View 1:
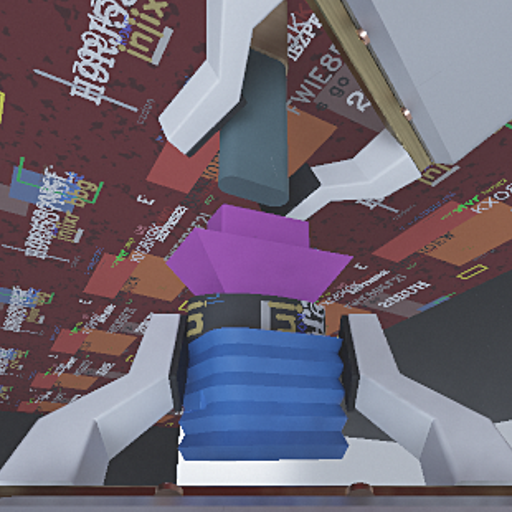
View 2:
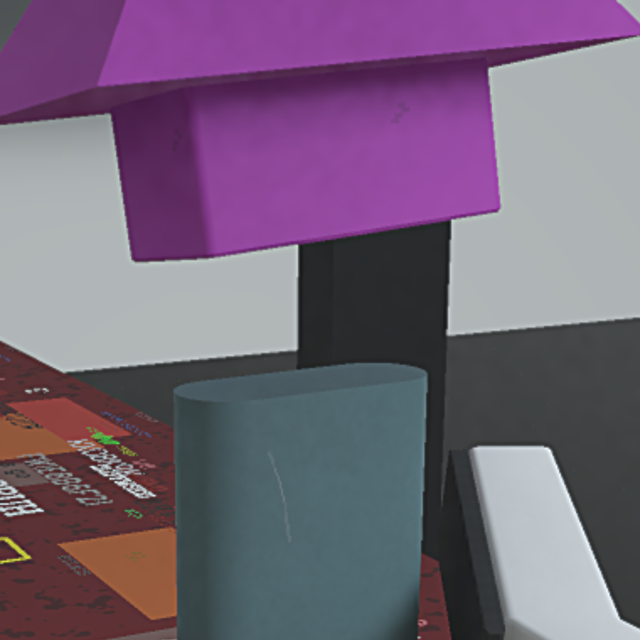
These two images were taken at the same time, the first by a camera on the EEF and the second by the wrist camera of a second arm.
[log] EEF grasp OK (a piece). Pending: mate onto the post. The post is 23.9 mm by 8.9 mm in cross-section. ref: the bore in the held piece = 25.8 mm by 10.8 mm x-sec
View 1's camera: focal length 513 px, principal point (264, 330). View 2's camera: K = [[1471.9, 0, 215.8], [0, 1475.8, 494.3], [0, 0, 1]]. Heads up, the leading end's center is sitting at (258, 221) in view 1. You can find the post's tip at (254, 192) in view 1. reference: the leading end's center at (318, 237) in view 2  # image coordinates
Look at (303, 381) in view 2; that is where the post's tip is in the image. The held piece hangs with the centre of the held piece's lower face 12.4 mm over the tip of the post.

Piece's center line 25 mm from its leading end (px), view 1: (259, 300)
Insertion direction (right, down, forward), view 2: [0.01, 0.96, 0.28]
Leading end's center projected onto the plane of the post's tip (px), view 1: (258, 188)
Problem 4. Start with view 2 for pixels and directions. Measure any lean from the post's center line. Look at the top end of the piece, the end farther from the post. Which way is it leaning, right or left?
Left
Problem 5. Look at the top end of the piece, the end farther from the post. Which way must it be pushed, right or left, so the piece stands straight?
Right
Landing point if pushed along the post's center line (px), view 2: (316, 386)
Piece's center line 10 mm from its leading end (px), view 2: (303, 111)
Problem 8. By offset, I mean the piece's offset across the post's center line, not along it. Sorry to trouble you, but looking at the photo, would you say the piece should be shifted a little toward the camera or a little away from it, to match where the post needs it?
away
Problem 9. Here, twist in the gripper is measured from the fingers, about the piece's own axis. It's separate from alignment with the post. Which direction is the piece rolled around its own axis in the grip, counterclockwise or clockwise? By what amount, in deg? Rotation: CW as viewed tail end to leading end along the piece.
26 degrees clockwise
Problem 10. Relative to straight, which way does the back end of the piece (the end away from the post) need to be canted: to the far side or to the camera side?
Camera side
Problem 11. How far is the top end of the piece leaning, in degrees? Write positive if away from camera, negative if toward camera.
+4°
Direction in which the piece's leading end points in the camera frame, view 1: [-0.01, -0.97, 0.23]
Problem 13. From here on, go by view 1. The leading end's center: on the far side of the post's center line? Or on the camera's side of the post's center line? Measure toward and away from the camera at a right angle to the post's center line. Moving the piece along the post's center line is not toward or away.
Camera's side
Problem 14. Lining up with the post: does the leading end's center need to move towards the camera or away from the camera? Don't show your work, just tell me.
Away
